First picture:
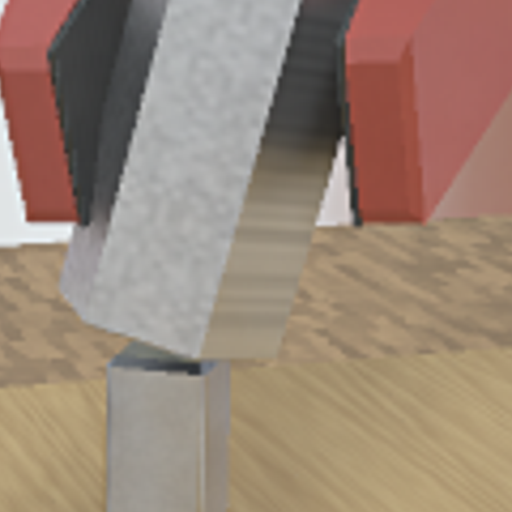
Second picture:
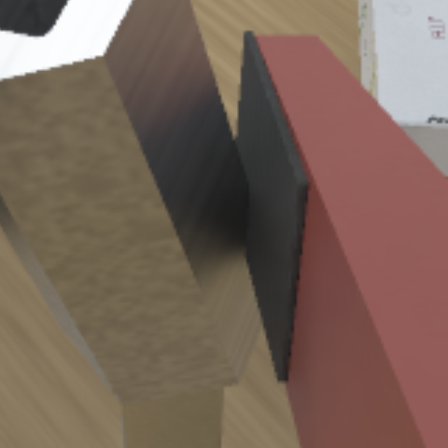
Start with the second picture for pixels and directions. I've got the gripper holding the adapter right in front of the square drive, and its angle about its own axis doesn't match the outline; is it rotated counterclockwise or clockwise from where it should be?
It's rotated 28.0° clockwise from where it should be.

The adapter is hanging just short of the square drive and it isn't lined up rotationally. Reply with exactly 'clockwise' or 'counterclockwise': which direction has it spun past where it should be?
clockwise

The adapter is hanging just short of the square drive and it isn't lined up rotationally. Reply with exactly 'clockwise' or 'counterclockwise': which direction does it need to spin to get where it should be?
counterclockwise

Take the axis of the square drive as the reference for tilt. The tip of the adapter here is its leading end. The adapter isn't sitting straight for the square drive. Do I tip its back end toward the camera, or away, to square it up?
Away

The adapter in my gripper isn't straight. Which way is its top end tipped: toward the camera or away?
Toward the camera.

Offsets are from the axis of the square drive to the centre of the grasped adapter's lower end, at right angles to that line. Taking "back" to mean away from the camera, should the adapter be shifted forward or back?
forward

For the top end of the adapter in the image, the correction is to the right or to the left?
right
